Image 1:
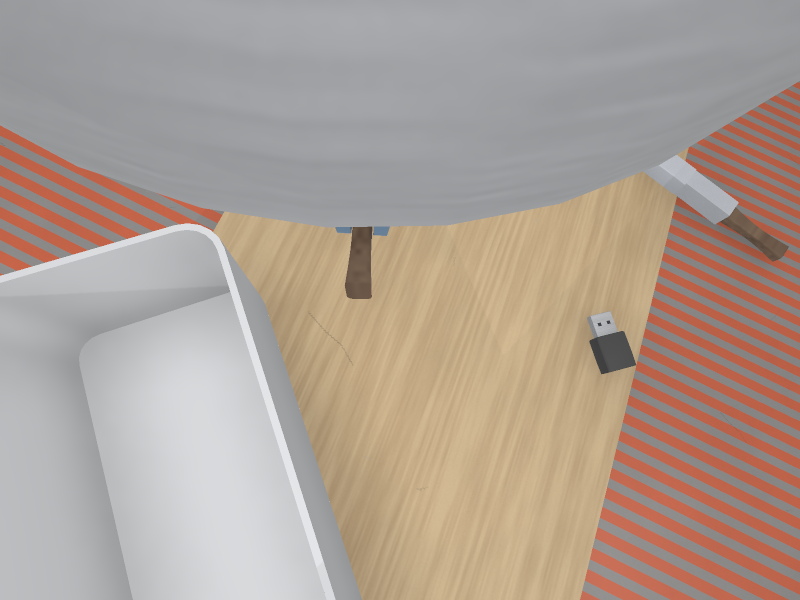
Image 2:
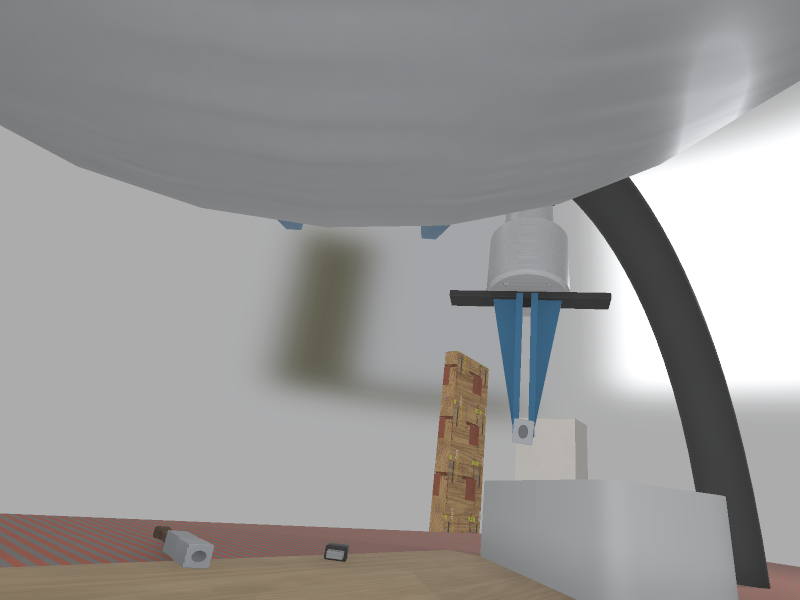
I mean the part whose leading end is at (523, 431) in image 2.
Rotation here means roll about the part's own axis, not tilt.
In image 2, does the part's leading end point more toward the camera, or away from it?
Toward

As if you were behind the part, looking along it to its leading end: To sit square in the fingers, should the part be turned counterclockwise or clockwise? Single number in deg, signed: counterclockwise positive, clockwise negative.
-4.3

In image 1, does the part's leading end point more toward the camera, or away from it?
Away
